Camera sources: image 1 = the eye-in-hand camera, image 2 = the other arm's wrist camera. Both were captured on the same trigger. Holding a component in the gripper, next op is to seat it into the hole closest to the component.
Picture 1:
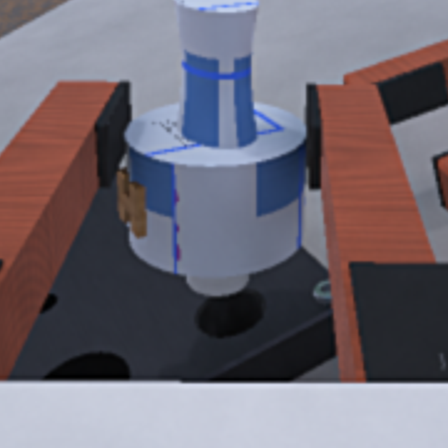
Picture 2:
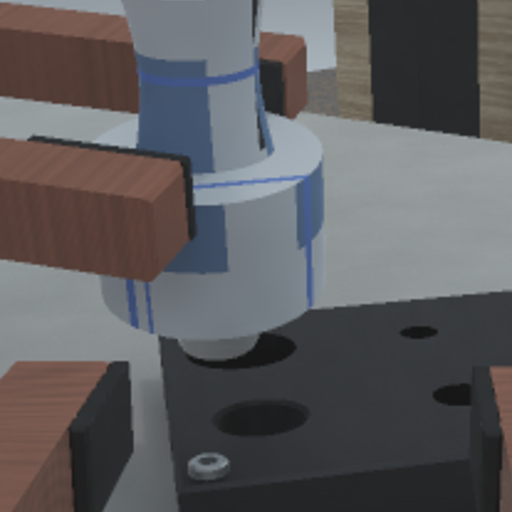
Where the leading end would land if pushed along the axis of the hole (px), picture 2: [225, 416]
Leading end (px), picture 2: [218, 339]
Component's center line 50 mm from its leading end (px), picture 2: [199, 77]
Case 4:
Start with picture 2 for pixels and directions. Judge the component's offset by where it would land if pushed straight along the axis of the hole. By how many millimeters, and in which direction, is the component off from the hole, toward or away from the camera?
2.1 mm away from the camera
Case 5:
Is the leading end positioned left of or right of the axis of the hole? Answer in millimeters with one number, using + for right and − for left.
-6.5
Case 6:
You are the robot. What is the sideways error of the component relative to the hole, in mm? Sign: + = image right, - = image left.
-6.5 mm
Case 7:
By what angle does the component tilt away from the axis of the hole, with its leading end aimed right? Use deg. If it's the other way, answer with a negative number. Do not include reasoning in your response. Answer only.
-1
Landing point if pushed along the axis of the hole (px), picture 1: [232, 330]
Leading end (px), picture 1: [218, 279]
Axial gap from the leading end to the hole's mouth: 15.0 mm
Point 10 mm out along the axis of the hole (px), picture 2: [257, 366]
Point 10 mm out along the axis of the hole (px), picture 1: [221, 279]
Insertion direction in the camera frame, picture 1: [0.19, 0.90, 0.40]
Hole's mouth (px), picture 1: [230, 311]
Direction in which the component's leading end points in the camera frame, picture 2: [-0.02, 0.84, 0.54]
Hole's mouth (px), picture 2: [261, 417]
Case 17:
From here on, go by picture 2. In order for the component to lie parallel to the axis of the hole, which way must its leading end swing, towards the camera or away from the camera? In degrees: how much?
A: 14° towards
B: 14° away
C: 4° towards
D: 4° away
A
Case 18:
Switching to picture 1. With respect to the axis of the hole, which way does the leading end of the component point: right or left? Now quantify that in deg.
Left, 13°
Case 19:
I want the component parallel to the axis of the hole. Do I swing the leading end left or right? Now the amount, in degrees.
Right, 13°
